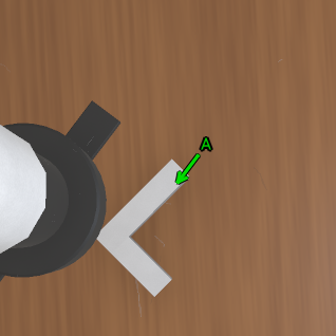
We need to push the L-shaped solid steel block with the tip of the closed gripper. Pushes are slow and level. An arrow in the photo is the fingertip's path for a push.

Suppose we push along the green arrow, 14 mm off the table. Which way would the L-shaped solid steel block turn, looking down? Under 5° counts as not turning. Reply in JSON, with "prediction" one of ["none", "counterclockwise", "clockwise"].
{"prediction": "none"}

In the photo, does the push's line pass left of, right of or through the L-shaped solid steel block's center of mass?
Through it

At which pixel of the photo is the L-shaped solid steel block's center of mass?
(142, 228)

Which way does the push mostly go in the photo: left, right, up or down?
down

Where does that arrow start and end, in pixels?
From (197, 155) to (178, 181)
